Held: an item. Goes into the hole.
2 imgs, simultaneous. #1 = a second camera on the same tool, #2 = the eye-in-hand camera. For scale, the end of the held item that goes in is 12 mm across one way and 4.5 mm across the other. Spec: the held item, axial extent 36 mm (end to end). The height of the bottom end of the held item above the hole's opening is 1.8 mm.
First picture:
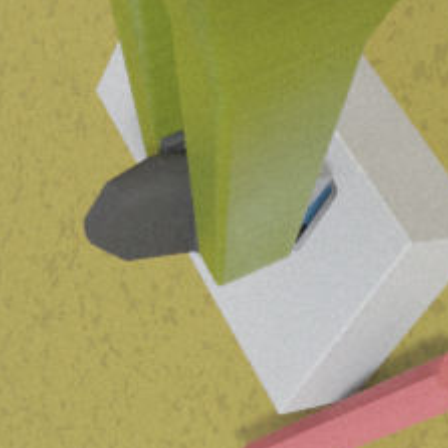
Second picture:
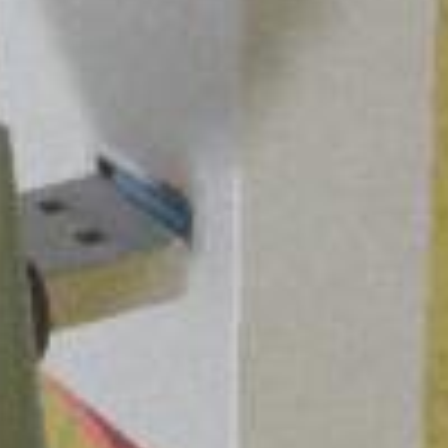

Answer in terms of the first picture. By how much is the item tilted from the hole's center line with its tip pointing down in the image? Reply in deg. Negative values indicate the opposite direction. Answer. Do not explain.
-0.8
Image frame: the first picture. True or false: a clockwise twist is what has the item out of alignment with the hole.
True
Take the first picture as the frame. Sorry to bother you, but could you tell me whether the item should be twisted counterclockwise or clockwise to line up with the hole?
Counterclockwise
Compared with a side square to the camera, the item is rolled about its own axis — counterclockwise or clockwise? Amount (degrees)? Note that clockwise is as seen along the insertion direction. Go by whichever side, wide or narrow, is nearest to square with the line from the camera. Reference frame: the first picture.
34.7° counterclockwise
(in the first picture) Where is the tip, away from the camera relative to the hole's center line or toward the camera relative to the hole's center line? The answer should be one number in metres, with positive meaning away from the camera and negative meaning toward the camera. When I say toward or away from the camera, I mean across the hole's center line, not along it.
-0.0027
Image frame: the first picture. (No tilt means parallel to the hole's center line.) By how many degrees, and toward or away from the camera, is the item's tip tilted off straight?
2.0 degrees, away from the camera.
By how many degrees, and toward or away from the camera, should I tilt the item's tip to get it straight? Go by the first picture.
2.0 degrees, toward the camera.
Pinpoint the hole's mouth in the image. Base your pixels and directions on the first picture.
(306, 206)
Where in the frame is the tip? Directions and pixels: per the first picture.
(307, 190)
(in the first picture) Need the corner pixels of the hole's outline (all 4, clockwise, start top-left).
(317, 166), (333, 190), (296, 244), (281, 220)
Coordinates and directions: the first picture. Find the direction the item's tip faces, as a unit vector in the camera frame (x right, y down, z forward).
[0.78, -0.13, 0.61]
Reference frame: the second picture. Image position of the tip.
(141, 233)
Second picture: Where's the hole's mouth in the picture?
(138, 212)
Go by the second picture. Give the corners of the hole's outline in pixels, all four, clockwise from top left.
(96, 151), (184, 209), (183, 275), (95, 214)
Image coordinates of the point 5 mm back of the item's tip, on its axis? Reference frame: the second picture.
(79, 249)
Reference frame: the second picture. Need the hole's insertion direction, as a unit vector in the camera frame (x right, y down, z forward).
[0.88, -0.11, 0.46]
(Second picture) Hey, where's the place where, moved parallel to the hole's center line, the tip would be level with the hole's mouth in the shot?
(164, 228)
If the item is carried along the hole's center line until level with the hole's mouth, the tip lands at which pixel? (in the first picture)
(316, 189)
